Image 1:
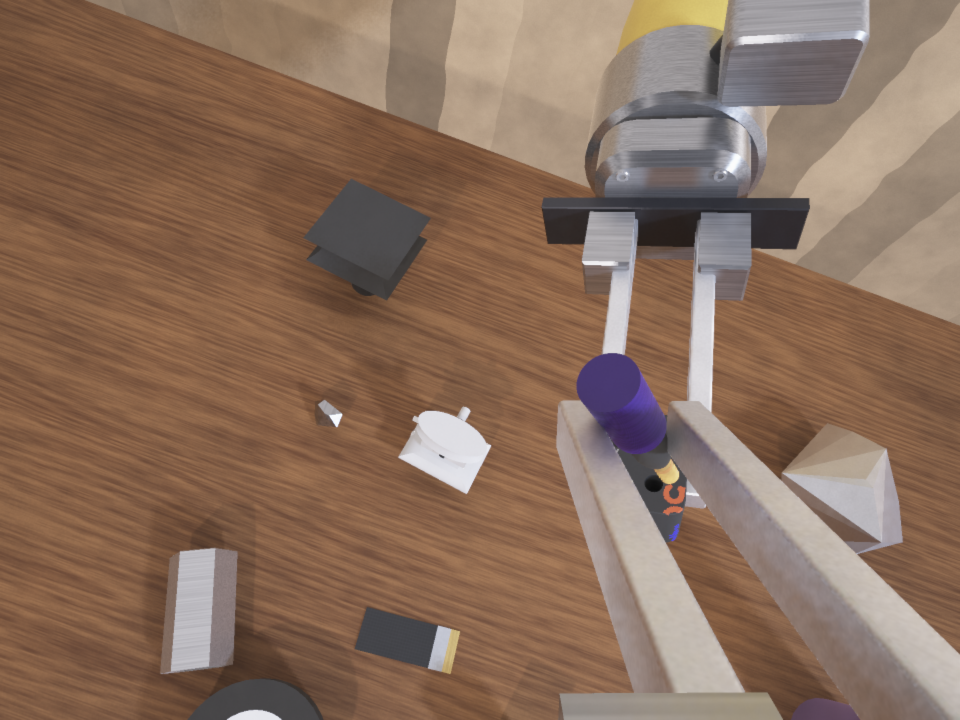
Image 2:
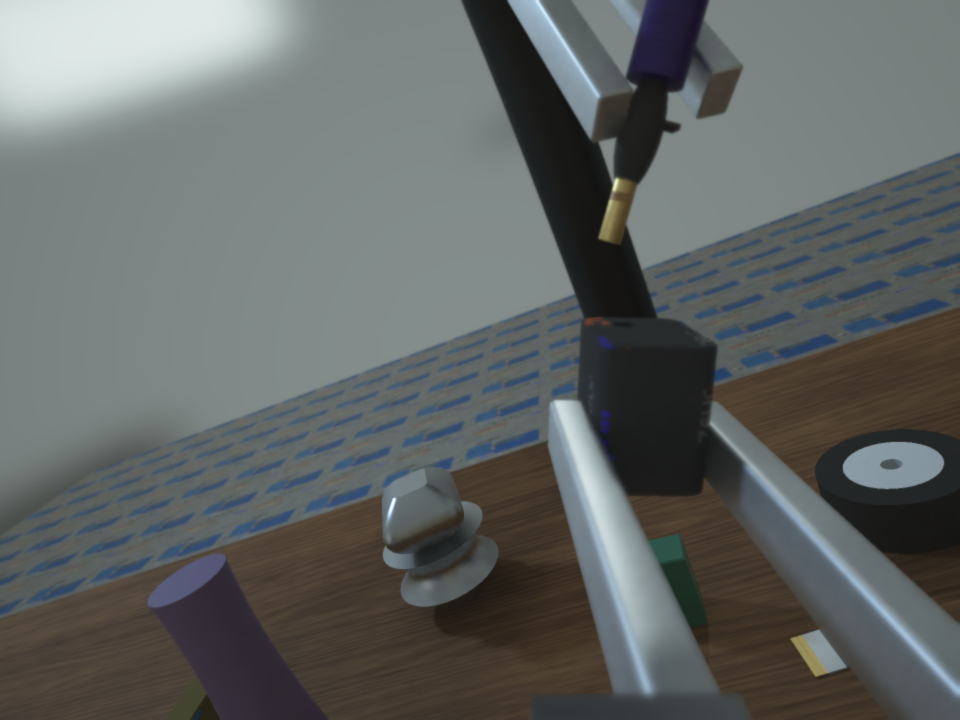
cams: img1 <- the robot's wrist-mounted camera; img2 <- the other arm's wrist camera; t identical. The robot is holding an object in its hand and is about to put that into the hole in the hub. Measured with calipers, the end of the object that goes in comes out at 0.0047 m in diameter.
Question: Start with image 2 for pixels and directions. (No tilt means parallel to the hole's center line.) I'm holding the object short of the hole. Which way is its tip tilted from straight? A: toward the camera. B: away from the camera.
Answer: A

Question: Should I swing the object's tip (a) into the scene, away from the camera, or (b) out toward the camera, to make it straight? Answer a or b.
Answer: a

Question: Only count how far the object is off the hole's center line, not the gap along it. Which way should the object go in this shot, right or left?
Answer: It should go right.

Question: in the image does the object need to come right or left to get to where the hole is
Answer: right

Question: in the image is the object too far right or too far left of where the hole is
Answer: too far left

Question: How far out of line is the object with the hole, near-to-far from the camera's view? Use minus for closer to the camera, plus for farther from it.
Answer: +2 mm

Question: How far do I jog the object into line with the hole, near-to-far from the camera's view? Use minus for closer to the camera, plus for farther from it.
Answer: -2 mm

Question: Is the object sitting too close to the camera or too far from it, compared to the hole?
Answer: Too far

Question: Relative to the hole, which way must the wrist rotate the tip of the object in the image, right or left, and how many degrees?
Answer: Right, 13 degrees

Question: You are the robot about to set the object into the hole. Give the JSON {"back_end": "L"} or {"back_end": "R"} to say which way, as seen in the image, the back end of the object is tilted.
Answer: {"back_end": "R"}
